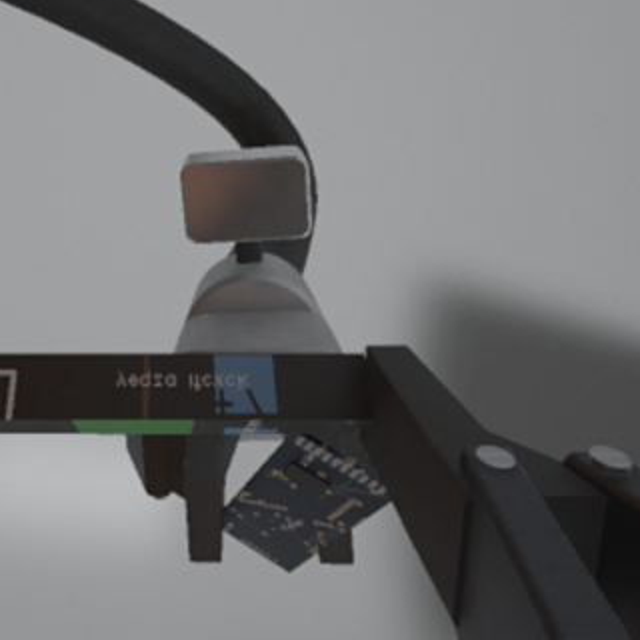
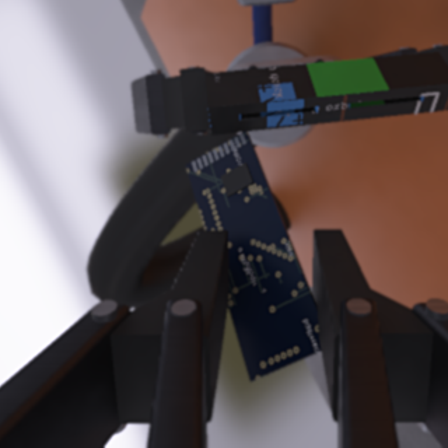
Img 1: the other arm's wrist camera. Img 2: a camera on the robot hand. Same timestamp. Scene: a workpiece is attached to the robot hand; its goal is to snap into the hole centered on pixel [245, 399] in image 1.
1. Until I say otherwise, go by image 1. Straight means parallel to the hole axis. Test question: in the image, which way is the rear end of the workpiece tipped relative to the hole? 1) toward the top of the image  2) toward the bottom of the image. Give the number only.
2
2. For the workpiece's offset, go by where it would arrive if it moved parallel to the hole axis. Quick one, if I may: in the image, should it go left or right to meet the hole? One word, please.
left
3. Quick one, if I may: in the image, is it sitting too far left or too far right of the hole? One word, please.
right
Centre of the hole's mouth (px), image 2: [279, 113]
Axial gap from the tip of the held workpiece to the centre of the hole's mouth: 1.5 mm
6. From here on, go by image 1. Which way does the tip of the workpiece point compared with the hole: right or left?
Right
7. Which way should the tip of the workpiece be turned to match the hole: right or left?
Left
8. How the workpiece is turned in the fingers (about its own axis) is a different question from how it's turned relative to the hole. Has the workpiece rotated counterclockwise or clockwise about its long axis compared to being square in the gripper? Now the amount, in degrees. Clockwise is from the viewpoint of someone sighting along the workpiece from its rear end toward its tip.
Counterclockwise, 25°
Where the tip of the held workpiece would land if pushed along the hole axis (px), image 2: [216, 144]
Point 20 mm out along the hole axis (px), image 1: [235, 417]
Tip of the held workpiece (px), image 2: [216, 148]
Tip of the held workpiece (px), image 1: [348, 459]
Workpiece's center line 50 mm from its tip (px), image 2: [272, 310]
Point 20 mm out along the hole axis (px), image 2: [291, 164]
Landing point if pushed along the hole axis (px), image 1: [350, 458]
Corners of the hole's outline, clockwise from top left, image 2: [240, 115], [316, 107], [316, 112], [241, 119]
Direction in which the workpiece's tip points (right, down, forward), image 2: [-0.34, -0.80, 0.50]
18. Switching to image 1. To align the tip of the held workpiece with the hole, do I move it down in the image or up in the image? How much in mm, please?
Up, 11.0 mm
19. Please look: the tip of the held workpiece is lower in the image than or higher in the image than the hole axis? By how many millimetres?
Lower, 11.0 mm
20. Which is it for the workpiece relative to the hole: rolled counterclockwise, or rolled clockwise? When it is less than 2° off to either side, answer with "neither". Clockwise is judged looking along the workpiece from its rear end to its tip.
Counterclockwise
